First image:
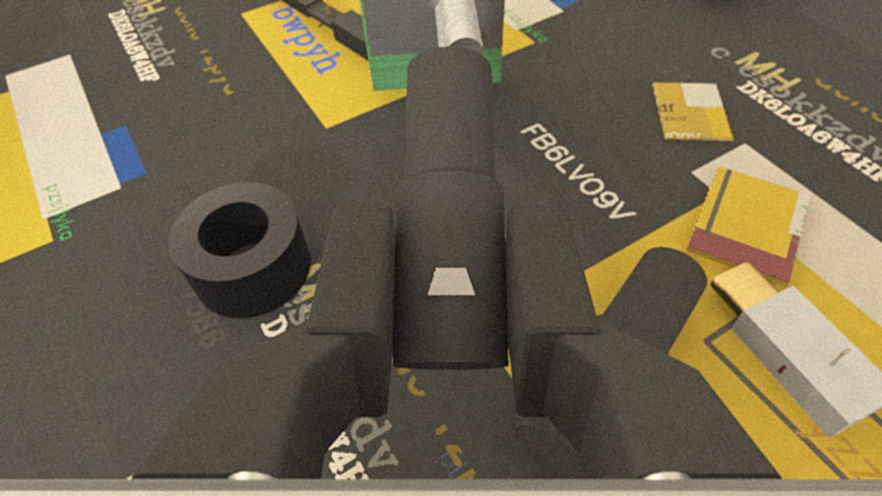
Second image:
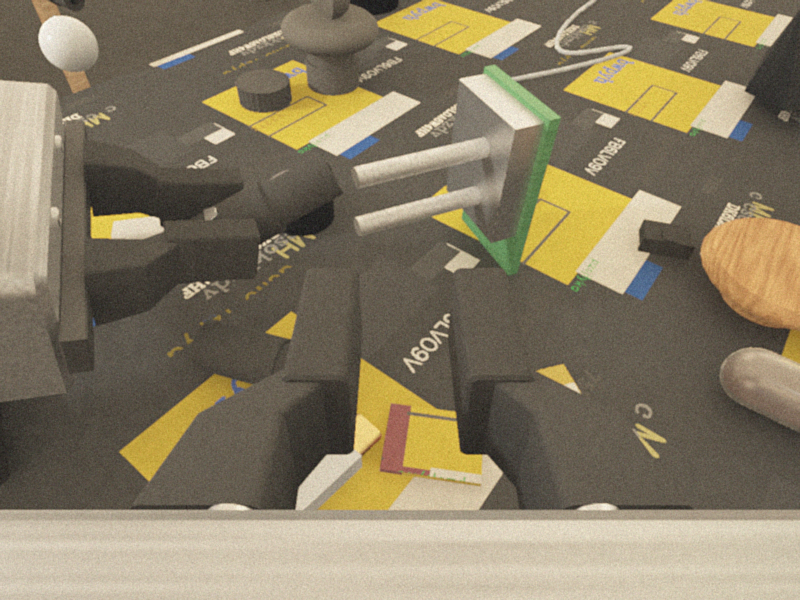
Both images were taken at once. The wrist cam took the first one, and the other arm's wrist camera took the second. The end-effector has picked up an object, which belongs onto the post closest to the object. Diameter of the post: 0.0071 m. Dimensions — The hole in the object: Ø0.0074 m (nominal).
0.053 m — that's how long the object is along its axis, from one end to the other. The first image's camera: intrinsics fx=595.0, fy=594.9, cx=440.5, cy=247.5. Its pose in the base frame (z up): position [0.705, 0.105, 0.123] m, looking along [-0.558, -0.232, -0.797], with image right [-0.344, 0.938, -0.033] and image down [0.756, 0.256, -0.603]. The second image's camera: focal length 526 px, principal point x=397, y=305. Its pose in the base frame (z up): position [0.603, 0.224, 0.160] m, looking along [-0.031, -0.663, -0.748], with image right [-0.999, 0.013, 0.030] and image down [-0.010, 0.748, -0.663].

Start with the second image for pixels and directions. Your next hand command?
Tilt the object's tail end 15.1° up in the image and 16.7° toward the camera, pivoting on its leading end. Move the object 3 mm down in the image and 2 mm toward the camera. Then slide it straight on.
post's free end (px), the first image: x=464, y=54
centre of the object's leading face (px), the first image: x=449, y=70
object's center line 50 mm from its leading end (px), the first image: x=450, y=348
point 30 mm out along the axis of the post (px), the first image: x=481, y=166
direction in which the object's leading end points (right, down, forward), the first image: [0.00, -0.97, 0.26]
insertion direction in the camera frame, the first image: [-0.06, -0.79, 0.60]
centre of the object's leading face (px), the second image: x=332, y=172
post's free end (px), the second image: x=355, y=177
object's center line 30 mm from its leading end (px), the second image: x=255, y=215
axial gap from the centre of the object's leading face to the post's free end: 7 mm
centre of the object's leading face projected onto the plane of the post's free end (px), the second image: x=351, y=168
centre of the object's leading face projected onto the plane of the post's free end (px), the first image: x=446, y=48
